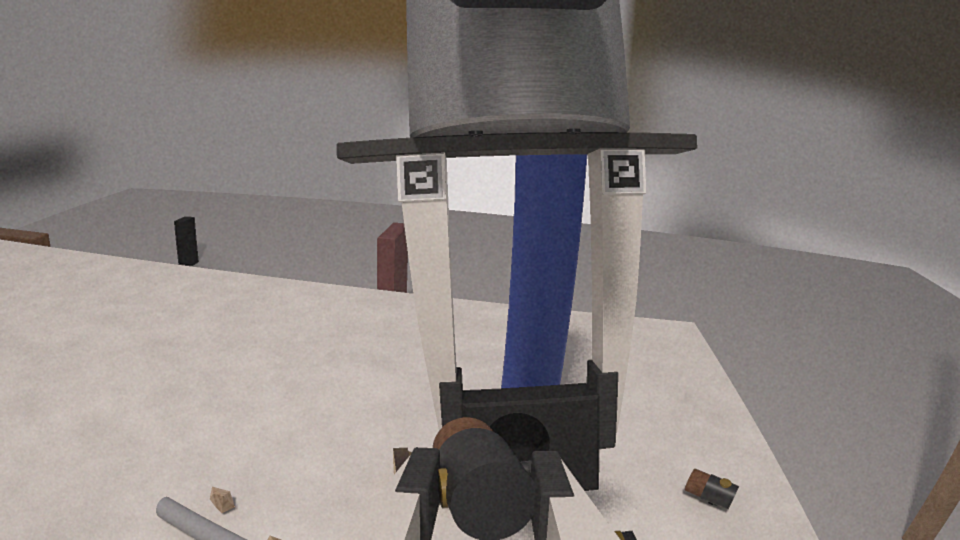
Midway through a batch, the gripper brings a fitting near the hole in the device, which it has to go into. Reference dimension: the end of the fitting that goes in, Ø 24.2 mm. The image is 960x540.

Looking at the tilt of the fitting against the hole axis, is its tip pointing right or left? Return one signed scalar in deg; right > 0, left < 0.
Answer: -10.1
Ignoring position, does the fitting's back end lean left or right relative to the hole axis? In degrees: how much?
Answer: 10.1° right
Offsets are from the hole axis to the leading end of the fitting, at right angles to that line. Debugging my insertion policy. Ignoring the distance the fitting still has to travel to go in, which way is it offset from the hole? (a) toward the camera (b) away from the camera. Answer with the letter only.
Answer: a
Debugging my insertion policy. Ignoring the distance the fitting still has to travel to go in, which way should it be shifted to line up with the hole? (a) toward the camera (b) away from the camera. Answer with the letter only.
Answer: b
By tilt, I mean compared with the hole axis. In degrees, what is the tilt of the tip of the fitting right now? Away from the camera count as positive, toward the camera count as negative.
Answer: -1.9°
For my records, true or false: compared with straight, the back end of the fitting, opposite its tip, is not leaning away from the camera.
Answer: False
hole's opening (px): (516, 444)
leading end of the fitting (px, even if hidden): (464, 447)
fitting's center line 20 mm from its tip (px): (474, 466)
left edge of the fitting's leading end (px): (433, 452)
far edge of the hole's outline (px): (520, 475)
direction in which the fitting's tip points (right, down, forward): [-0.20, 0.01, 0.98]
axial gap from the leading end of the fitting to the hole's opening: 4.0 mm
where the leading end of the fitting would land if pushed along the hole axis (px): (464, 444)
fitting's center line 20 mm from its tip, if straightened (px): (464, 466)
